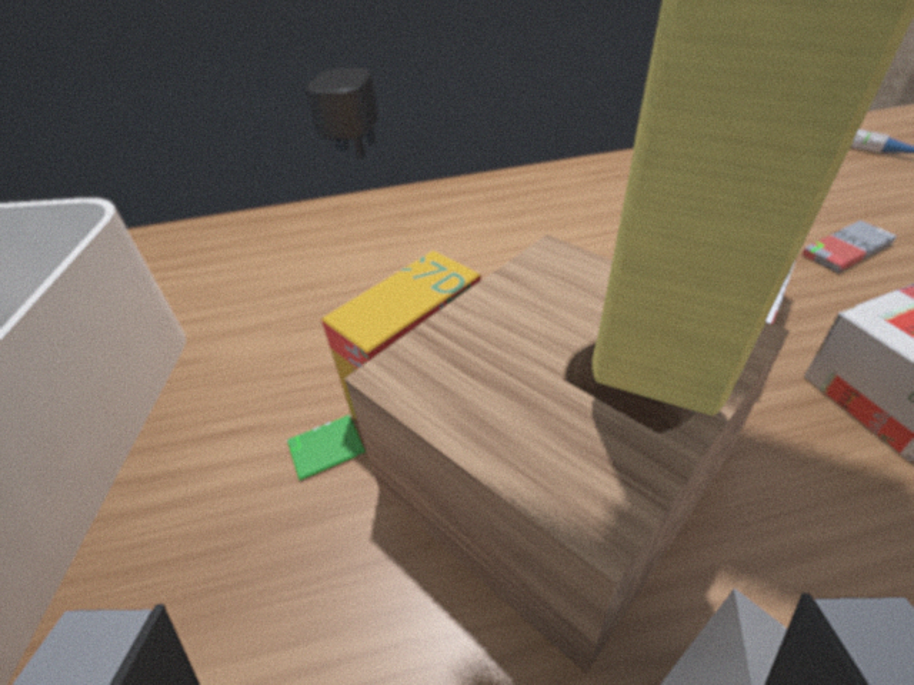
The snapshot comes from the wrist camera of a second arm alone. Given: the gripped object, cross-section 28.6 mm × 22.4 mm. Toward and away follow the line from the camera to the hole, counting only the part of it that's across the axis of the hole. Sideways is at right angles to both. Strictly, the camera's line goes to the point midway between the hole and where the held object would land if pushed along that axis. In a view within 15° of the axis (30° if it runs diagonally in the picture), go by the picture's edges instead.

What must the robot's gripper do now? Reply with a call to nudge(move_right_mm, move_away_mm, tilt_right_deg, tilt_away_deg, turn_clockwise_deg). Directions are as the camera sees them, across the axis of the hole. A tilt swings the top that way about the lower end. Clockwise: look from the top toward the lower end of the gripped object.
nudge(-5.7, 5.3, -2, 1, 18)
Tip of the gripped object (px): (659,371)
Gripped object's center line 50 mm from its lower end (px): (733,147)
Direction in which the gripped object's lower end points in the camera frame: [0.03, 0.72, 0.69]
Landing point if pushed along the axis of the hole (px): (650,403)
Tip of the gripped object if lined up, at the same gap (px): (637,349)
